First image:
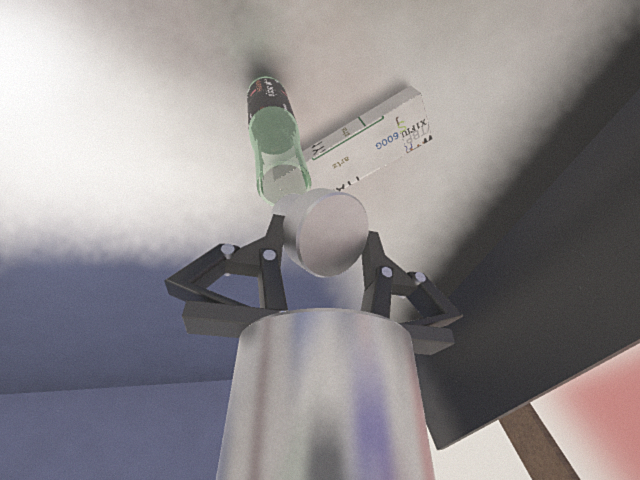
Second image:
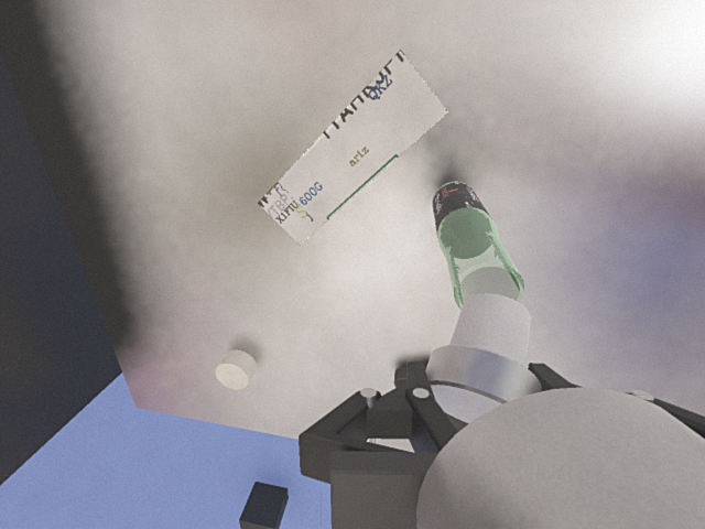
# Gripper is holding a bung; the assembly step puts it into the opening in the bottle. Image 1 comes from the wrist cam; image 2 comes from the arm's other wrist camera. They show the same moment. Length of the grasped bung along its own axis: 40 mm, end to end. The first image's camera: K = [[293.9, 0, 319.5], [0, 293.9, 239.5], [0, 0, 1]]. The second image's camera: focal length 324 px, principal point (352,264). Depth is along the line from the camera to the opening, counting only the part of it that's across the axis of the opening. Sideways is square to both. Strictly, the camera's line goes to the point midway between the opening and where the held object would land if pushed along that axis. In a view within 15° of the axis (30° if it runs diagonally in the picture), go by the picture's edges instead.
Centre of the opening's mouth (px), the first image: (284,185)
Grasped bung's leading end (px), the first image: (292,217)
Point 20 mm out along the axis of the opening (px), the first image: (288,206)
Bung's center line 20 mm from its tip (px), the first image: (311,226)
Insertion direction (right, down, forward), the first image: [-0.19, -0.67, 0.72]
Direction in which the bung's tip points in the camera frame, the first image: [-0.53, -0.27, 0.80]
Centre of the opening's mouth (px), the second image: (488,292)
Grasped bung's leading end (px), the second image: (495,312)
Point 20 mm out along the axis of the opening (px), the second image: (498,317)
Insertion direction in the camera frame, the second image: [0.17, -0.44, 0.88]
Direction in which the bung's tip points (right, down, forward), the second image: [0.41, -0.75, 0.51]
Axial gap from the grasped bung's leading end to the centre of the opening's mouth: 23.1 mm
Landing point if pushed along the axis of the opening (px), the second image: (484,283)
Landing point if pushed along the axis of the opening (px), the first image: (287,192)
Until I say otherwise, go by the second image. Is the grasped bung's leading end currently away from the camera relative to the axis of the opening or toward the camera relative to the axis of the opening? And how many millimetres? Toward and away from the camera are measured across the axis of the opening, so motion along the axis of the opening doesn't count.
5.1 mm toward
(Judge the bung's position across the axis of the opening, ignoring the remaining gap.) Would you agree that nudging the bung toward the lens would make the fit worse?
Yes
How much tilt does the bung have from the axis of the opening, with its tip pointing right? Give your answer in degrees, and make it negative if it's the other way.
26
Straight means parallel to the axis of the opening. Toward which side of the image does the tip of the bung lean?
Right
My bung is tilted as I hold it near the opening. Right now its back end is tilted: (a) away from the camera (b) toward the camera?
a
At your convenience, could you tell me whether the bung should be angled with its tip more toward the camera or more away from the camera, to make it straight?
Away
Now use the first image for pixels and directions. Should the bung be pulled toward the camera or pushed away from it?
pulled
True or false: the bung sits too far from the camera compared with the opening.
True
